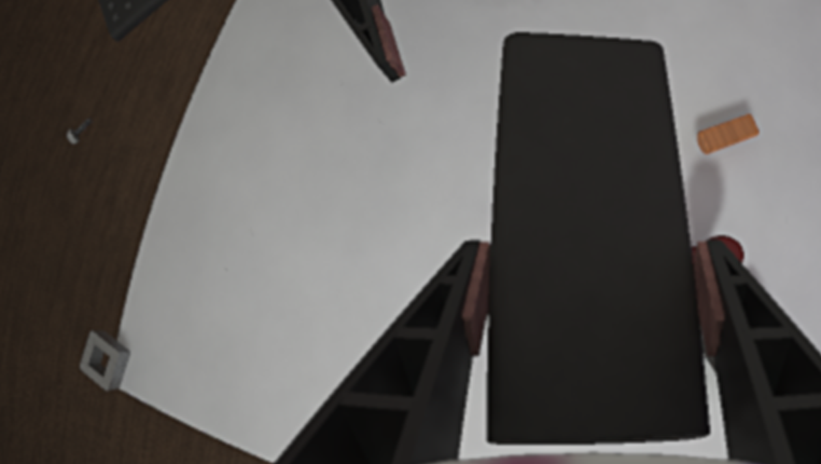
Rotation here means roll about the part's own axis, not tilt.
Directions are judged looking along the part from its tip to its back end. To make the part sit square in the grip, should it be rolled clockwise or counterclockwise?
clockwise
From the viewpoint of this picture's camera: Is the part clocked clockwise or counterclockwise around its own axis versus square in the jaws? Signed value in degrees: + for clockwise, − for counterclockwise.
8
